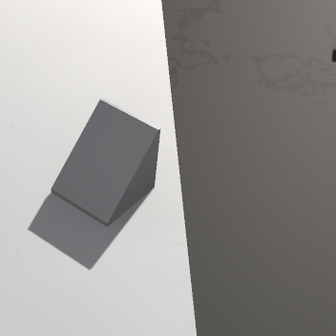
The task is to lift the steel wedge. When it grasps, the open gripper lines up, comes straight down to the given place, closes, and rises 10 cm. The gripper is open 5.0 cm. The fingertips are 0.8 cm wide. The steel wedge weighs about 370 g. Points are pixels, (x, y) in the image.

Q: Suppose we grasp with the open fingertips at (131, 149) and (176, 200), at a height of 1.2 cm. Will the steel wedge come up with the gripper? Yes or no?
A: No
